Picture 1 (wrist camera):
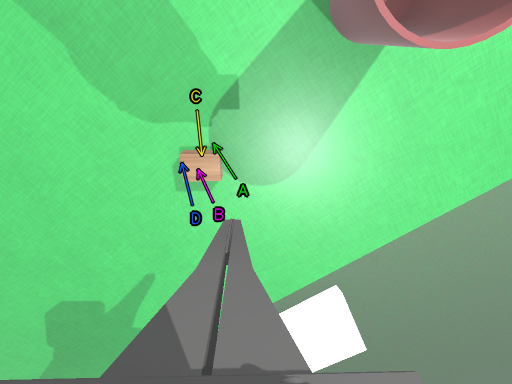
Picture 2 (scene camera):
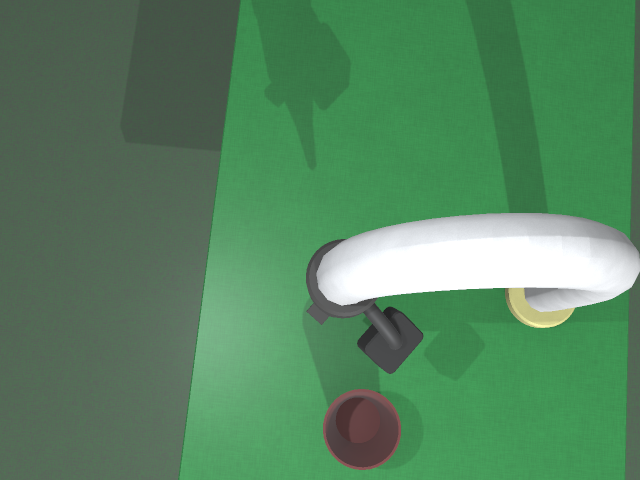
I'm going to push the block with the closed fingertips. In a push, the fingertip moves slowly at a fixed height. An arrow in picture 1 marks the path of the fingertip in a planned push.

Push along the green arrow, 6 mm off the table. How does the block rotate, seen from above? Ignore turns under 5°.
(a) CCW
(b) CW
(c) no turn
a

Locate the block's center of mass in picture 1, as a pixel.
[202, 165]
